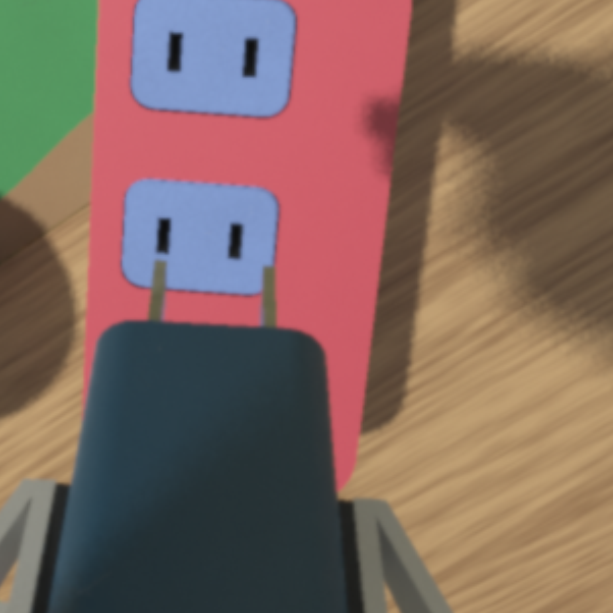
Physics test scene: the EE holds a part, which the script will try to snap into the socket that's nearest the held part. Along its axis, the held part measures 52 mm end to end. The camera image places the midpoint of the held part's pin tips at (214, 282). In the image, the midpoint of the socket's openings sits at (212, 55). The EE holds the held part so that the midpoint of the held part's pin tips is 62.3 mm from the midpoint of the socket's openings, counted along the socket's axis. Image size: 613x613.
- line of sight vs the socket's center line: 22°
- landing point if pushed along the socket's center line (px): (223, 76)
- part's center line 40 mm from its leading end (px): (200, 577)

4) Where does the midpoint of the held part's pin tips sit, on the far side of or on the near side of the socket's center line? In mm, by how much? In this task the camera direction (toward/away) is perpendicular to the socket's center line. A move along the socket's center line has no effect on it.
far side, 3.8 mm

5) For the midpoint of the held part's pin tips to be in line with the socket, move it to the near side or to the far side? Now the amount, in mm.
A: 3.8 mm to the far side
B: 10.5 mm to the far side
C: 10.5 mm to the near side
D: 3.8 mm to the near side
D

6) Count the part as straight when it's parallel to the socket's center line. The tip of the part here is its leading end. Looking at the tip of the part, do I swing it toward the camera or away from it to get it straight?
Away

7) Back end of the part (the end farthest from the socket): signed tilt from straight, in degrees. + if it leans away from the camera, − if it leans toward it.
6°
